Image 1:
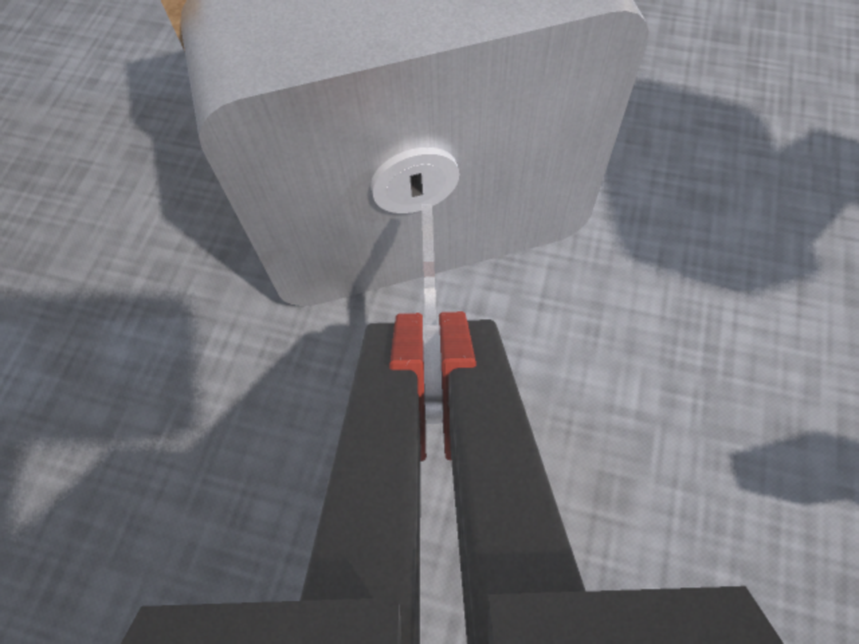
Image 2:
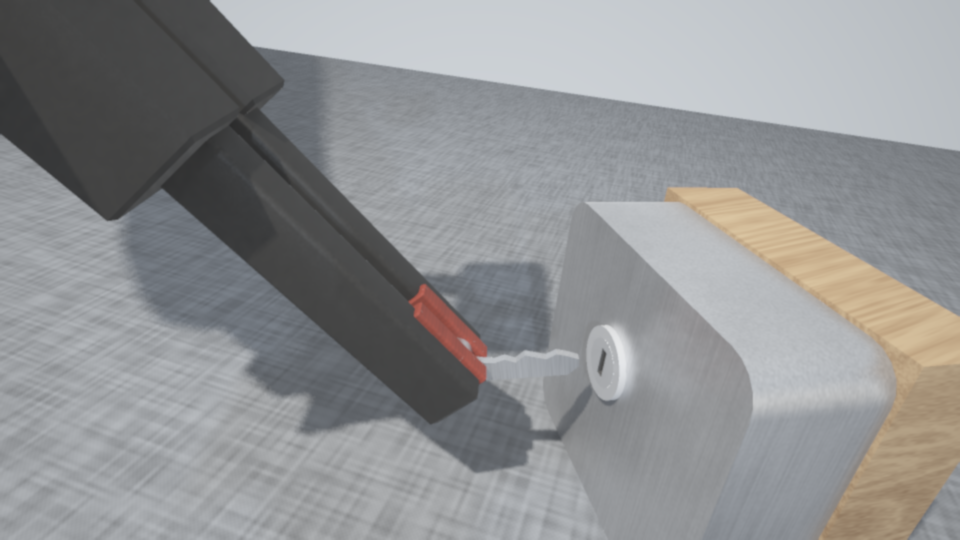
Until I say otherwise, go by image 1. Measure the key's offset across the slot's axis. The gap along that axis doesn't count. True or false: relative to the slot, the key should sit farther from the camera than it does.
True
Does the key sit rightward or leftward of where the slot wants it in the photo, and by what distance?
Rightward, 0.7 mm
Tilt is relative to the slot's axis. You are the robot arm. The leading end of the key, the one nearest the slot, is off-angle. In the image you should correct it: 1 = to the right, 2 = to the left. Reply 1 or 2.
2
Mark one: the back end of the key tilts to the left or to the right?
left
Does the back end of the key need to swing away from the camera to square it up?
No
